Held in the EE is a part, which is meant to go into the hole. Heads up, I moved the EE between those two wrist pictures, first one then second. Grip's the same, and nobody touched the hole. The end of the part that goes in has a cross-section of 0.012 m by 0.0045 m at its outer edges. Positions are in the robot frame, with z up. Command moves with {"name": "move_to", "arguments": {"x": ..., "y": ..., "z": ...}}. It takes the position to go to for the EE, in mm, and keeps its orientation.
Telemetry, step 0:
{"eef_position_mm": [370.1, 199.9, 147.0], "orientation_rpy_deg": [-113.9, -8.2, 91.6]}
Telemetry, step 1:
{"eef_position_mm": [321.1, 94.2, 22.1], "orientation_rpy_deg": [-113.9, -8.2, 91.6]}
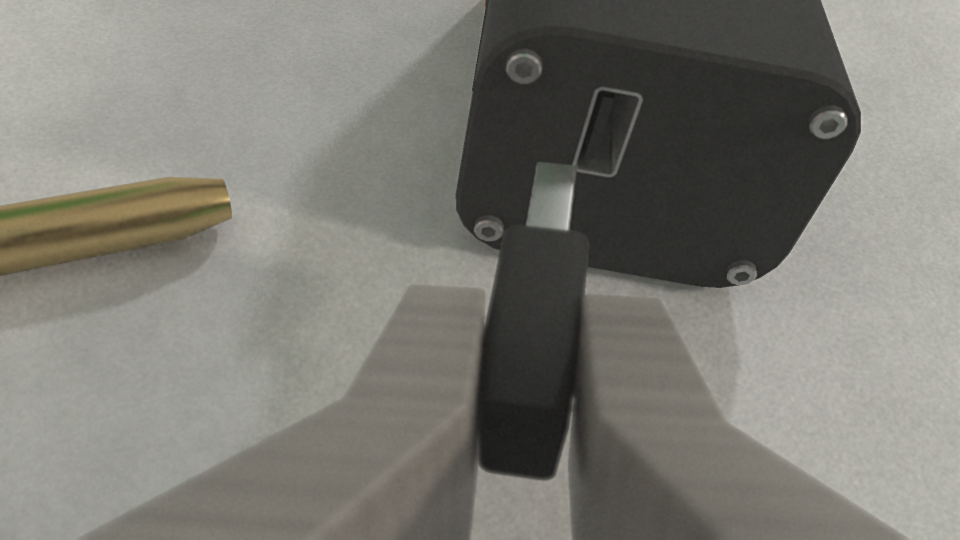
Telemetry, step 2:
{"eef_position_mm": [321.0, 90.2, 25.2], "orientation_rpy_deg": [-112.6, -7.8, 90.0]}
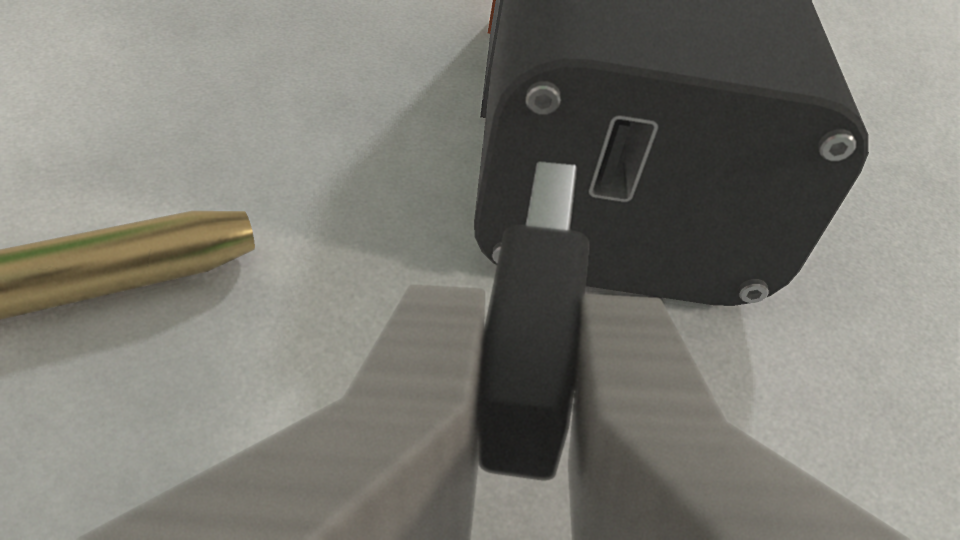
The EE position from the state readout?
[321.0, 90.2, 25.2]
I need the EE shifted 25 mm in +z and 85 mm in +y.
{"name": "move_to", "arguments": {"x": 321.0, "y": 175.2, "z": 50.2}}
